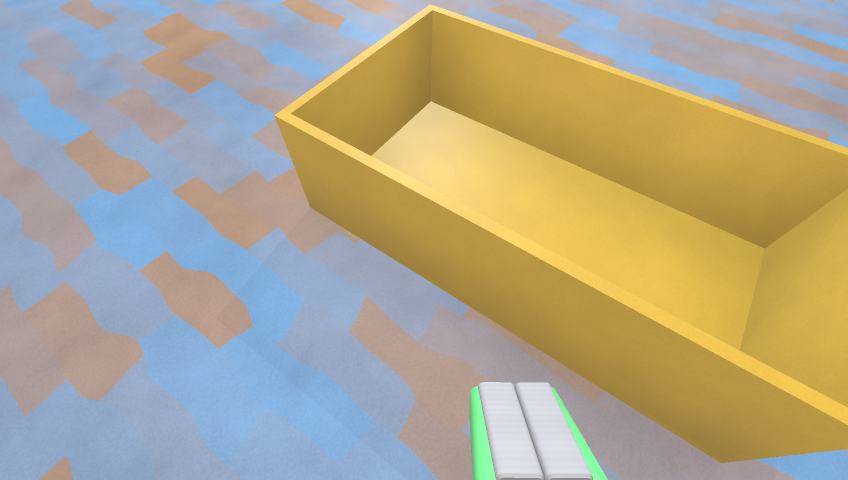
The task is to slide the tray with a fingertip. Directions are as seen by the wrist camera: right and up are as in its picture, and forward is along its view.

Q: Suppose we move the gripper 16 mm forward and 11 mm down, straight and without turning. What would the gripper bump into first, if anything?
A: Nothing
